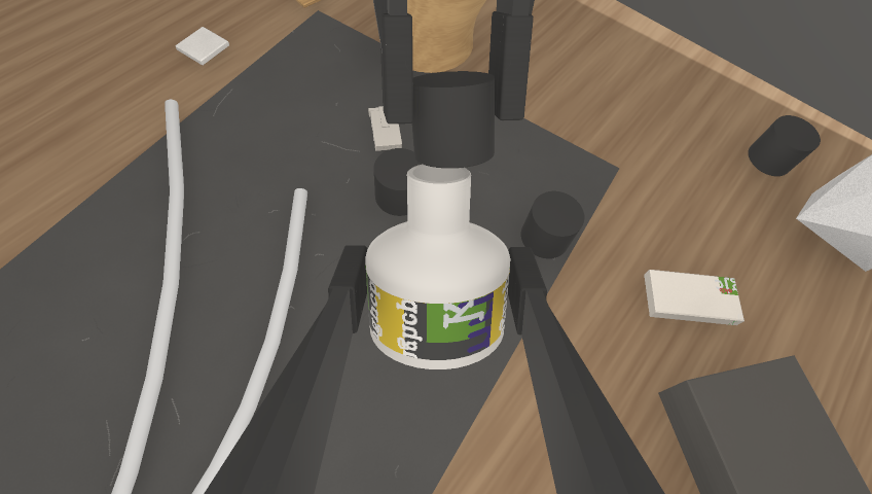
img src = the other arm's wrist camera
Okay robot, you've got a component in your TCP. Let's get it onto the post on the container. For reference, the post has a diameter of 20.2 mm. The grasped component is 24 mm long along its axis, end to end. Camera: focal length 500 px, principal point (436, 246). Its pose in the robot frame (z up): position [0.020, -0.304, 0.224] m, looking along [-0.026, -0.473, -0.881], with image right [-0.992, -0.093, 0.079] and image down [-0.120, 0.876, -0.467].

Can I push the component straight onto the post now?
No. Tilt the component's tail end 3.5° right, pivoting on its leading end. Move the component 5 mm left and 7 mm towards the camera. Then slide it straight on.

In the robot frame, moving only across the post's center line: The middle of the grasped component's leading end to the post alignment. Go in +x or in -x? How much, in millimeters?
+x, 5 mm

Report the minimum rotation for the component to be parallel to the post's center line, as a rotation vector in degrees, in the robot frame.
[1, -3, -2]

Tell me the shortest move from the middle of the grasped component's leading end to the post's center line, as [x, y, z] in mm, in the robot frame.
[4.6, 6.2, 3.5]
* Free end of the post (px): (439, 172)
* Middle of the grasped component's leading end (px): (454, 155)
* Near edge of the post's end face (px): (438, 183)
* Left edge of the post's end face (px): (408, 172)
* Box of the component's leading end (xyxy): [414, 143, 494, 168]
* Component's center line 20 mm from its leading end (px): (452, 91)
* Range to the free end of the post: 15.9 cm
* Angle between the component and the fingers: 3.6°
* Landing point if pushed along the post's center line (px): (453, 165)
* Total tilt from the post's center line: 3.6°
